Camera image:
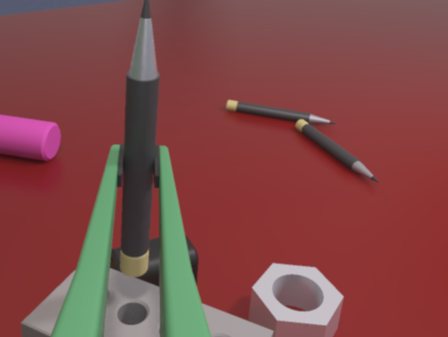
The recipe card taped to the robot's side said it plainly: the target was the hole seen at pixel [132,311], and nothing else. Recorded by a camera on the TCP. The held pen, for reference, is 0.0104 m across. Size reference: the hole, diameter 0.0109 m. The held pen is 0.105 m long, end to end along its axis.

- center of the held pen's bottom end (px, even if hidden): (133, 268)
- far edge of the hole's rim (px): (132, 300)
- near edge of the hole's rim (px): (132, 323)
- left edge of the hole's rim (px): (117, 312)
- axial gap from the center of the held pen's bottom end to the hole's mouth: 11.5 mm
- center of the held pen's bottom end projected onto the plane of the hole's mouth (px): (133, 292)
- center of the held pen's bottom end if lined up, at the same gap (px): (132, 286)
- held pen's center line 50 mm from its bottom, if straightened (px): (135, 150)
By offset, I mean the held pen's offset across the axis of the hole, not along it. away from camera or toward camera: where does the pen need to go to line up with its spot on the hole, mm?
toward camera, 9.5 mm
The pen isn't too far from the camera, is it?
Yes, it is.
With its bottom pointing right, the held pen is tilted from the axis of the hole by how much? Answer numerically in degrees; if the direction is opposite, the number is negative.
-1
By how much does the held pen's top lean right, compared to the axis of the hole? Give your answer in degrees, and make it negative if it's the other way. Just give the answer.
1
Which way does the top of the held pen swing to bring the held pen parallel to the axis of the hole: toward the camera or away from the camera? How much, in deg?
away, 5°
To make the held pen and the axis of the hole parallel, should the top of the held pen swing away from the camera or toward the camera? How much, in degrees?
away, 5°
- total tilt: 5°
